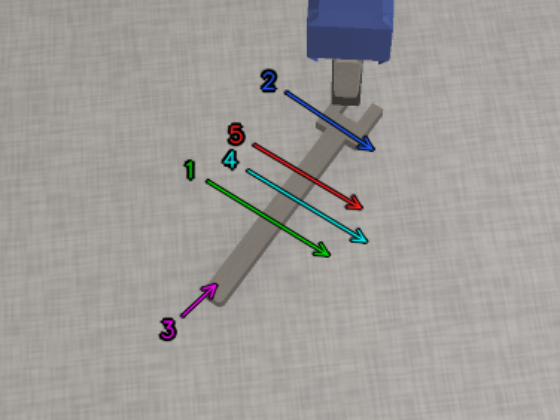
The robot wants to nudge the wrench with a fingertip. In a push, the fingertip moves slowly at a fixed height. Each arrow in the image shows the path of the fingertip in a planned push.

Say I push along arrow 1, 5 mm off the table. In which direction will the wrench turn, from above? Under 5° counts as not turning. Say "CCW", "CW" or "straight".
CCW
